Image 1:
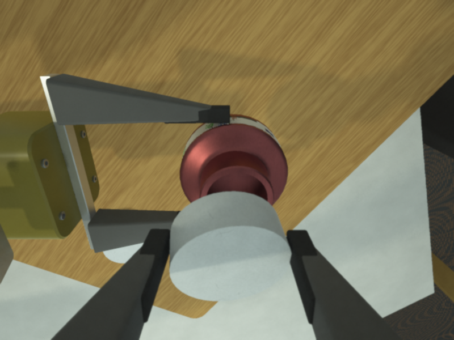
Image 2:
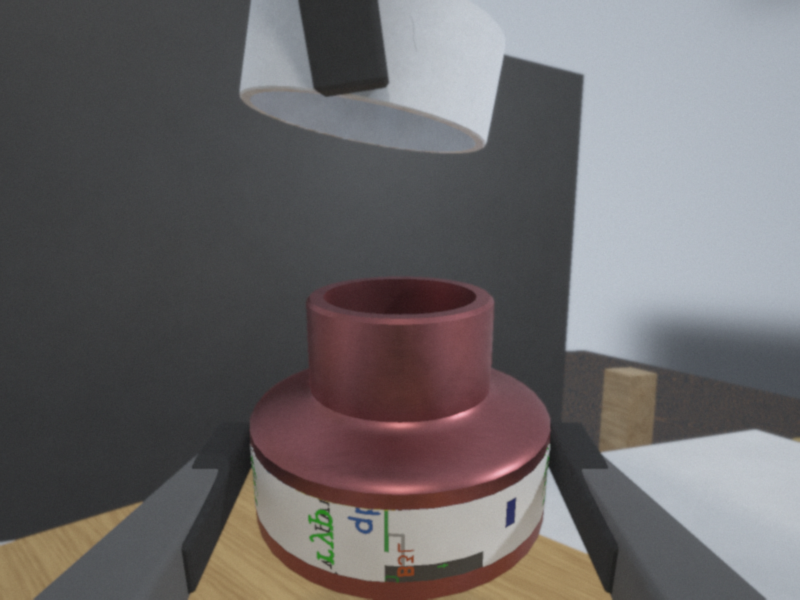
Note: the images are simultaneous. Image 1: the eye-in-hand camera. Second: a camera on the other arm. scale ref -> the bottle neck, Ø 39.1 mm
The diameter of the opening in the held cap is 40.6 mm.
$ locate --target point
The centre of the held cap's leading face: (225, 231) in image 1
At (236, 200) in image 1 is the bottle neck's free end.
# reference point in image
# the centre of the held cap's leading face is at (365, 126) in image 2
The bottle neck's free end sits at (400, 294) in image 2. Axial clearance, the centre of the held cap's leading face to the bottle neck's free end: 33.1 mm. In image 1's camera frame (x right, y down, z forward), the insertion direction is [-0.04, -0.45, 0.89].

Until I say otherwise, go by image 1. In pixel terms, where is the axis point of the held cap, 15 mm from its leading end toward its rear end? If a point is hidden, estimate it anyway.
(230, 263)
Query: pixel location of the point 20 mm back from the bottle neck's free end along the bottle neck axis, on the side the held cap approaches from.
(239, 224)
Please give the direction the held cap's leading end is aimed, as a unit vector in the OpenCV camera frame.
[-0.13, -0.60, 0.79]
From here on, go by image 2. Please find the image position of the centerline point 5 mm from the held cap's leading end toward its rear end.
(369, 97)
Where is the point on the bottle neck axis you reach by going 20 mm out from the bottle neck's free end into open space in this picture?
(400, 197)
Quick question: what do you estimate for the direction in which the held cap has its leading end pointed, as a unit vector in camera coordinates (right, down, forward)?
[-0.18, 0.97, 0.15]
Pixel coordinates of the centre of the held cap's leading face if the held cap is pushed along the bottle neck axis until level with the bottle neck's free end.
(367, 302)
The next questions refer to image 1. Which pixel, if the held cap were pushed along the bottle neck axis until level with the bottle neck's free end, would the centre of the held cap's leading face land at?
(223, 190)
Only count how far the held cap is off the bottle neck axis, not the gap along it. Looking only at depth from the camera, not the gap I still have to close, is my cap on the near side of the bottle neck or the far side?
It's on the near side.
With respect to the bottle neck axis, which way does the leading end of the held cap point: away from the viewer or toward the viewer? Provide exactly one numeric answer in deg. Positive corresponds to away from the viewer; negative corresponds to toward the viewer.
-10
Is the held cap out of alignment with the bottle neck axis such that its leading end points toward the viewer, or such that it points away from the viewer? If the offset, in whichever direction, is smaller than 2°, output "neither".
toward
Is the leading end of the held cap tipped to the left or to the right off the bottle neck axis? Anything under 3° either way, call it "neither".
left
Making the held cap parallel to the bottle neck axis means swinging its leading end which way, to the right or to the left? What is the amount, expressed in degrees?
right, 5°
